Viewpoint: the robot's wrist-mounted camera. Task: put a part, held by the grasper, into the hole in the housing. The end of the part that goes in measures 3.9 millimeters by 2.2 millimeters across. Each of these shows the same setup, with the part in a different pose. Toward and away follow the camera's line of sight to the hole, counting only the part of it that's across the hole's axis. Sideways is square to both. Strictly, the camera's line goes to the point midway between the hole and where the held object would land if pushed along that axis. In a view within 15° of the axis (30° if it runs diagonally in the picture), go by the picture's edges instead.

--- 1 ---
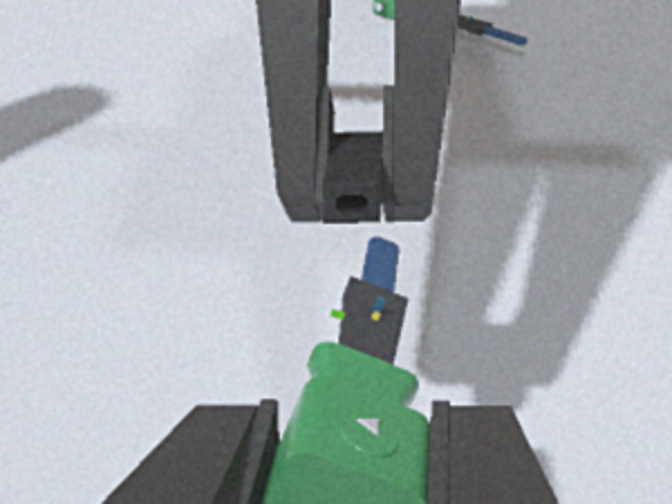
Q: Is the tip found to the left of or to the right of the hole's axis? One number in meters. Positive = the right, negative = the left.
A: 0.004
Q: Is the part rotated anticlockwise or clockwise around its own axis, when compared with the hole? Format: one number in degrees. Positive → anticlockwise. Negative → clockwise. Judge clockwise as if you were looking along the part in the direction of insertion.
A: -24
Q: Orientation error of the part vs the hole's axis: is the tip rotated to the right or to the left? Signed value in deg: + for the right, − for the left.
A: 2
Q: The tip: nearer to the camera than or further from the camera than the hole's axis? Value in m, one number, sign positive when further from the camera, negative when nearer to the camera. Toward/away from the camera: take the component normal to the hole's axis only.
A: 0.001
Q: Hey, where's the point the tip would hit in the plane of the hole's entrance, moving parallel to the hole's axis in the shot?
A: [385, 214]

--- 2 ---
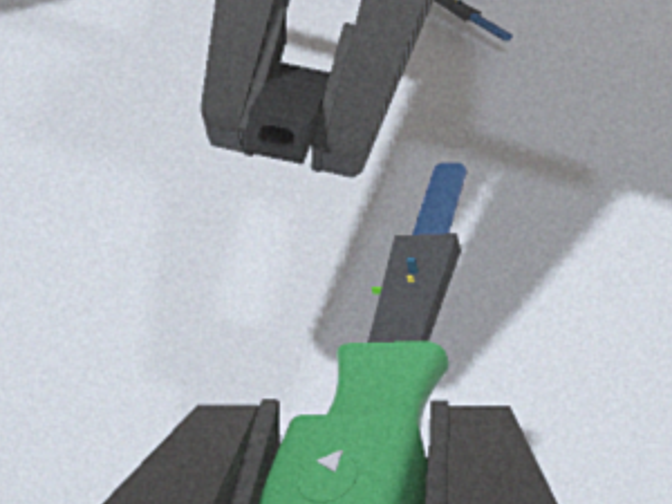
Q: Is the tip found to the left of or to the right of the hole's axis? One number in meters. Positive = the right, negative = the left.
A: 0.020
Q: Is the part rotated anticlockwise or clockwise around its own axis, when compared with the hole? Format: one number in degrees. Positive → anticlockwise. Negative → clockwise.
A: 21
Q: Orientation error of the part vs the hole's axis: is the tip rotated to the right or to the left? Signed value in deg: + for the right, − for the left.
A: 5
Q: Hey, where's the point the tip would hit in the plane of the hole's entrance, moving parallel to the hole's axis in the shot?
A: [450, 168]

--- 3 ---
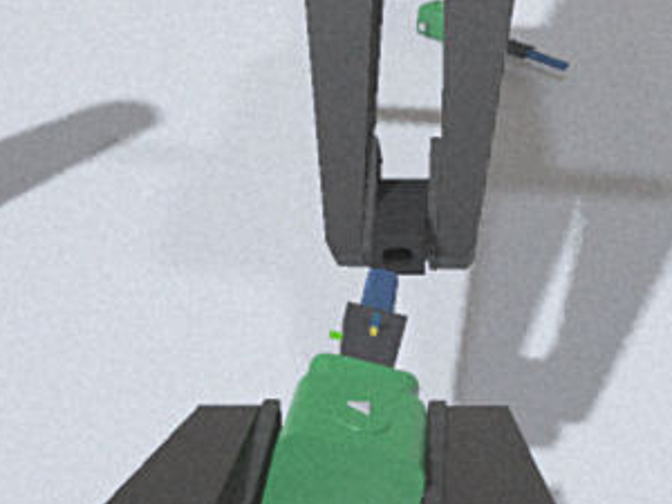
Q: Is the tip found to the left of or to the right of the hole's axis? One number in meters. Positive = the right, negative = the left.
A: -0.001
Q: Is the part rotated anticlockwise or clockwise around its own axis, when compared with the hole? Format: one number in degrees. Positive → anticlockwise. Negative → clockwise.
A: -14
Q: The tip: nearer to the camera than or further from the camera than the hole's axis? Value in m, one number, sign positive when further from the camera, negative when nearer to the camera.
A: -0.003
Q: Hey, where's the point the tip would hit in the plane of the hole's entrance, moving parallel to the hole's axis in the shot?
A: [389, 232]

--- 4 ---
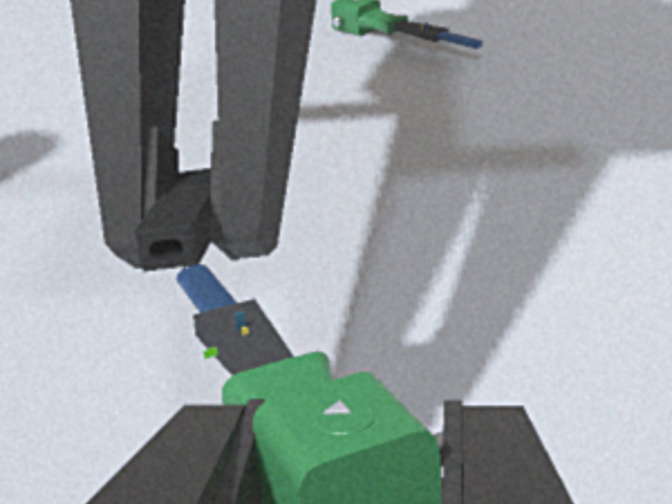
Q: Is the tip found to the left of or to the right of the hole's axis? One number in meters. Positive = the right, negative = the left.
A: 0.004
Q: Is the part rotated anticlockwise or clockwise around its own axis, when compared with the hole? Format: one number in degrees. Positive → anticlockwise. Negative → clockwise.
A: -3
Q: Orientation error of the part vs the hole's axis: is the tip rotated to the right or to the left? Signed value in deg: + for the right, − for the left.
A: -22
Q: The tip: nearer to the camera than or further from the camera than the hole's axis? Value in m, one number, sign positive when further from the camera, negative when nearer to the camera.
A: -0.004
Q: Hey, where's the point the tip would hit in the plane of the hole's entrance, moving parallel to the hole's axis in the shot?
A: [211, 240]

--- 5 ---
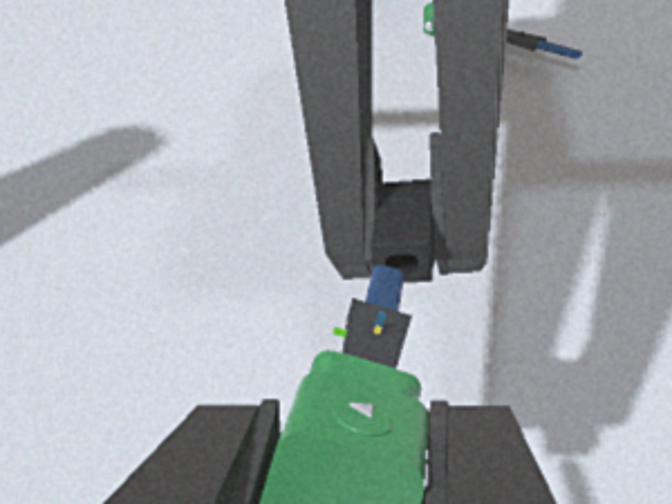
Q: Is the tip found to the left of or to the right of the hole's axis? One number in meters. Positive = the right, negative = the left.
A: -0.001
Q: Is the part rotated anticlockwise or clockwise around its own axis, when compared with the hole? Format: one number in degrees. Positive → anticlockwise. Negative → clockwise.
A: -21
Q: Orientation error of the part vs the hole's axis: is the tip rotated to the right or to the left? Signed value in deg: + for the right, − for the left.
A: 1
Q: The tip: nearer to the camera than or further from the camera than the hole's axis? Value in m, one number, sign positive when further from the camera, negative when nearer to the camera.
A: 0.000
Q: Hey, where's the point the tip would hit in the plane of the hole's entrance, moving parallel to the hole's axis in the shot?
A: [390, 262]
